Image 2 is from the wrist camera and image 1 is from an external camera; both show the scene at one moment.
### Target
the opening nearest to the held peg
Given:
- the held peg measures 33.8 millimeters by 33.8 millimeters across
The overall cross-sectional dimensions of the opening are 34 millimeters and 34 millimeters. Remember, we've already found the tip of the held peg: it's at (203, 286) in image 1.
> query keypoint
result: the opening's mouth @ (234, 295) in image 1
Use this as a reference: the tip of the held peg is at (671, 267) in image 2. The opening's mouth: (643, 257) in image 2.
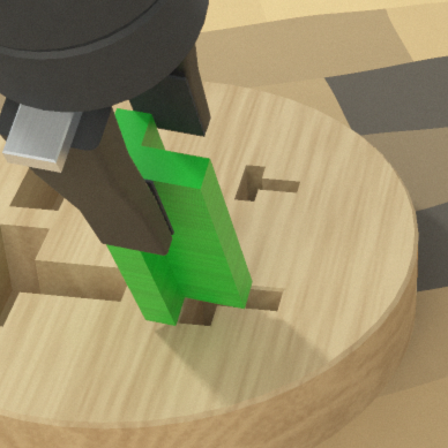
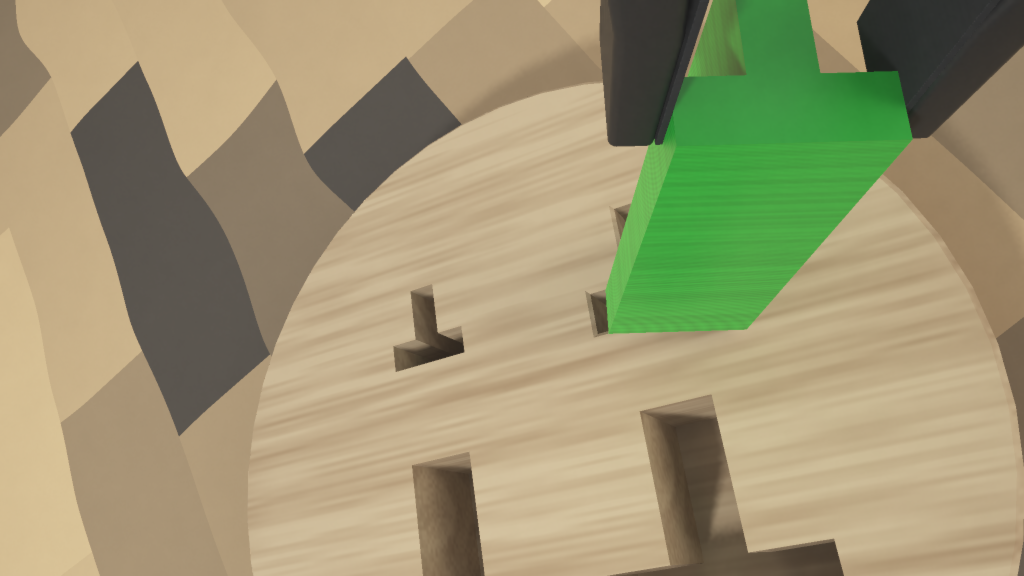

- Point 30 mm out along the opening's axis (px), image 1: (230, 231)
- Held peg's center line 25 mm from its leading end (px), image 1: (191, 257)
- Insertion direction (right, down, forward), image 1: [-0.01, 0.75, 0.66]
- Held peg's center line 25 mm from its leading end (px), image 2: (690, 226)
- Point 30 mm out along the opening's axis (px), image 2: (605, 220)
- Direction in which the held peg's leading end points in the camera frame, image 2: [0.00, 0.34, 0.94]
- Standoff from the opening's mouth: 10.5 mm
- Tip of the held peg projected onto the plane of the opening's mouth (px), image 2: (682, 278)
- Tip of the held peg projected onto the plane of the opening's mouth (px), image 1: (205, 308)
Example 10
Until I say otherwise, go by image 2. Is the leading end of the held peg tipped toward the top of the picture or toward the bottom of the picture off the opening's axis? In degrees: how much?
3.0° down
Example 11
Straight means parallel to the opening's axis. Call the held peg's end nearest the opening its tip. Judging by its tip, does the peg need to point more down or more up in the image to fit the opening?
up
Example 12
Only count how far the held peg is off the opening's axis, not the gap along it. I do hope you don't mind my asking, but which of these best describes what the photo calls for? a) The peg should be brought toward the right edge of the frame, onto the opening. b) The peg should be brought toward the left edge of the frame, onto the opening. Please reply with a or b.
b
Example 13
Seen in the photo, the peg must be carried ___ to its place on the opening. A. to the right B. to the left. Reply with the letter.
B
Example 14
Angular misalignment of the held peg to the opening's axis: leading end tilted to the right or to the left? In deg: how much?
25.8° left
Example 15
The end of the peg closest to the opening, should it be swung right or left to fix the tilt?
It should be swung right.
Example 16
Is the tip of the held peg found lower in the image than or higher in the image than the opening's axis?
Lower
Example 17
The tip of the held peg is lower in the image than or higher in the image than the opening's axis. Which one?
Lower
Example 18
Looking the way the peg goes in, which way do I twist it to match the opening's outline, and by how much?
Counterclockwise, 6.6°
